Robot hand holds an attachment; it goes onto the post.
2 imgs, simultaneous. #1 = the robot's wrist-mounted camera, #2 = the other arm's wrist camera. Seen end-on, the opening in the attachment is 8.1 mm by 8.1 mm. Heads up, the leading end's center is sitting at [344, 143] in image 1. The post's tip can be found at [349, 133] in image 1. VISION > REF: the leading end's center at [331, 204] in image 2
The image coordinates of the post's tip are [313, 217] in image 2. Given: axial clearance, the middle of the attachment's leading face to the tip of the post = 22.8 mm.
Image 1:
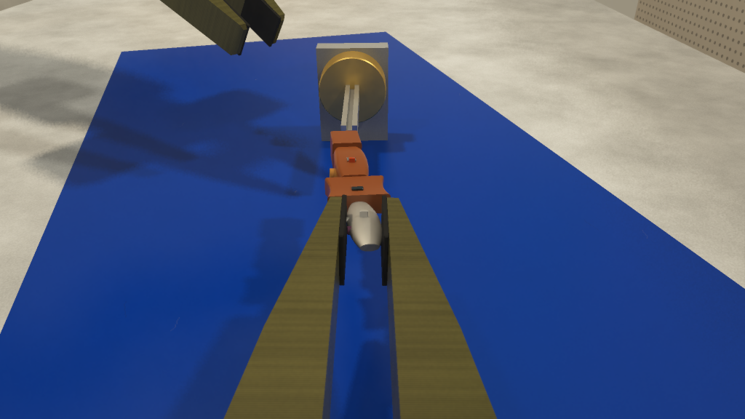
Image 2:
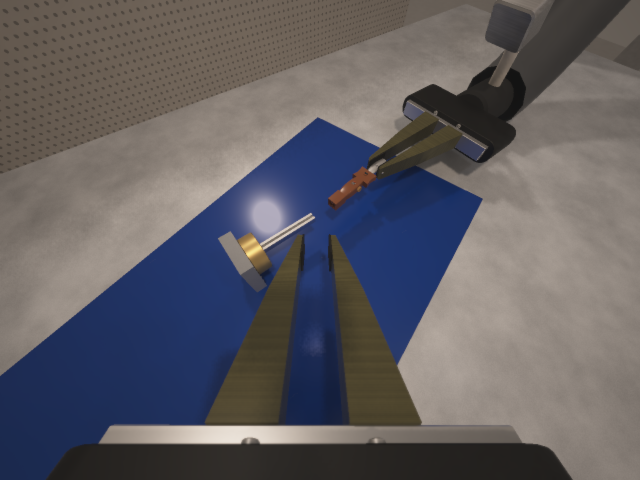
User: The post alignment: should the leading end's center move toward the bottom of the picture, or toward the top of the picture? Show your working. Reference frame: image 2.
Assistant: Leading end at [331, 204], post at [313, 217]
Gap along the axis ≈ 22.8 mm
Pushed straight on, it lands at [313, 215]
Its miss has a component of 1.1 px toward the top of the picture
Scale that way ≈ 1.0 px/mm
Offset = 1.1 / 1.0 = 1.1 mm
Final answer: down
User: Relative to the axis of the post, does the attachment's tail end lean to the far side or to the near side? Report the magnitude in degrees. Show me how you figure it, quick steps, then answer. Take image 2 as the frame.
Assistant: Leading end at [331, 204]
50 mm back along its center line: [364, 177]
If it were straight, that would be at [367, 182]
The difference has a component of 0.2 px to the far side
At about 0.54 px/mm, that's 0.2 / 0.54 = 0.4 mm
Its tail end leans asin(0.4 / 50) = 0° that way
Final answer: 0°
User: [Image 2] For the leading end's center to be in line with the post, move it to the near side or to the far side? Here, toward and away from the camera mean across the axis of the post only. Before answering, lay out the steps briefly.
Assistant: Image 2: leading end at [331, 204], post at [313, 217]
Image 1: leading end at [344, 143], post at [349, 133]
Let g be the gap along the axis, d the offset away from image 2's camera, and s the offset downward in image 2
s ≈ -1.1 mm
In image 2 it looks 23.2 mm out along the axis: 0.95 g - 0.31 d = 23.2
In image 1 it looks 4.6 mm out along the axis: 0.39 g + 0.76 d + 0.52 s = 4.6
Solving: g = 22.8 mm, d = -4.9 mm
Final answer: far side
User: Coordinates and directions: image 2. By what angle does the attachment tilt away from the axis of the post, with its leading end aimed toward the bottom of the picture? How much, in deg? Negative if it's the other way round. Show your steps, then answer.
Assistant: Leading end at [331, 204]
50 mm back along its center line: [364, 177]
If it were straight, that would be at [367, 182]
The difference has a component of 6.4 px toward the top of the picture
At about 0.93 px/mm, that's 6.4 / 0.93 = 6.9 mm
Its tail end leans asin(6.9 / 50) = 8° that way, so its leading end points toward the bottom of the picture
Final answer: 8
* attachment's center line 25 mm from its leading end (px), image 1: [349, 166]
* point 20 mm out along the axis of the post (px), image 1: [347, 151]
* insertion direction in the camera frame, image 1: [-0.01, -0.51, 0.86]
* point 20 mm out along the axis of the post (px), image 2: [328, 207]
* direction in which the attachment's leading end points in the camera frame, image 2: [-0.72, 0.64, -0.28]
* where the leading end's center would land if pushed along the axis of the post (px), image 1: [346, 123]
